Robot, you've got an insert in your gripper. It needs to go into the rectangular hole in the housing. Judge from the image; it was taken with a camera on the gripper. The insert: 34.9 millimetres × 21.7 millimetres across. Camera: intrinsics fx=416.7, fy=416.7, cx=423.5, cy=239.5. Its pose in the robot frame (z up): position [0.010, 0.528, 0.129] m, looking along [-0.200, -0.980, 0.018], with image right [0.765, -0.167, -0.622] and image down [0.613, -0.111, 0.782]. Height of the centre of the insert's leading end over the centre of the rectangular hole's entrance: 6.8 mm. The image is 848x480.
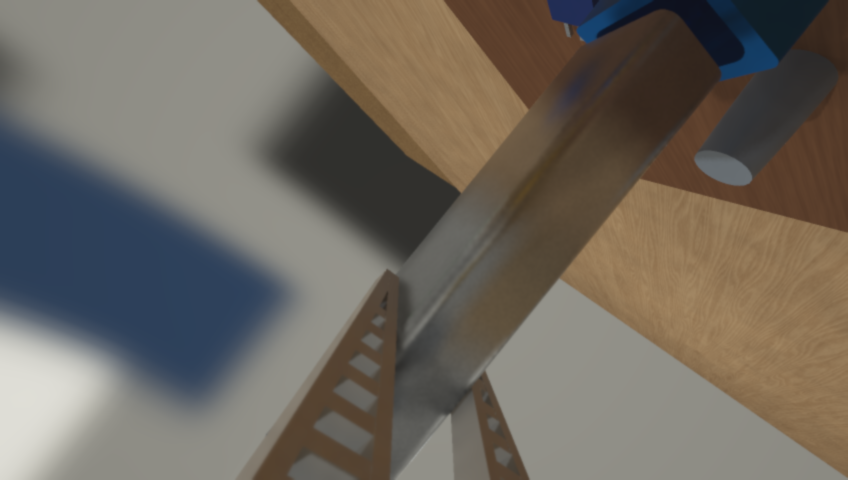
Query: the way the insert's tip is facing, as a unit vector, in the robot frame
[0.00, -0.02, -1.00]

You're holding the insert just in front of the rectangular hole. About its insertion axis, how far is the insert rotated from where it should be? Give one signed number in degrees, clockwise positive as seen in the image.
+2°

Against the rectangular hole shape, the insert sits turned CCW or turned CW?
CW

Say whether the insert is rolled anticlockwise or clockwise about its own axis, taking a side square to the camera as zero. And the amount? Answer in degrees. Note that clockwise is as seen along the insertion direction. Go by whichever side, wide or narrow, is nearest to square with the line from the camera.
24° clockwise

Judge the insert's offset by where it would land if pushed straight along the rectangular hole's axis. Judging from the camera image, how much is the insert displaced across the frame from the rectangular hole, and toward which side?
1 mm toward the left

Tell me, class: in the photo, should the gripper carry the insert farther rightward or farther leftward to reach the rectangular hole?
It should carry it farther rightward.

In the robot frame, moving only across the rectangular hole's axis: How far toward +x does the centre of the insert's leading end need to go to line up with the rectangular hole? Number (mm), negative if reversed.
1

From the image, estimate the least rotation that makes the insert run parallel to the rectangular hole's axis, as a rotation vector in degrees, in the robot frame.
[1, 0, 0]

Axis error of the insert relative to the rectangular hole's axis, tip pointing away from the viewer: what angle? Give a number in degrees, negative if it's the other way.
1

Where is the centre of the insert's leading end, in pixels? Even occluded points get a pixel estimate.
[640, 63]

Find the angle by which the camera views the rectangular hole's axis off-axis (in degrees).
56

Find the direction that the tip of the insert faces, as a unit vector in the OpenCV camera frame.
[0.63, -0.78, 0.00]

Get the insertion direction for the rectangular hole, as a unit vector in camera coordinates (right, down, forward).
[0.62, -0.78, -0.02]

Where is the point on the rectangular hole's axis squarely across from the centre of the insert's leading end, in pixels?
[643, 66]

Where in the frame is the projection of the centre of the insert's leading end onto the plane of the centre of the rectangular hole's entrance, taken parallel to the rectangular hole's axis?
[657, 41]

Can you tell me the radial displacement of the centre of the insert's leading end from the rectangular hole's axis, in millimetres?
1
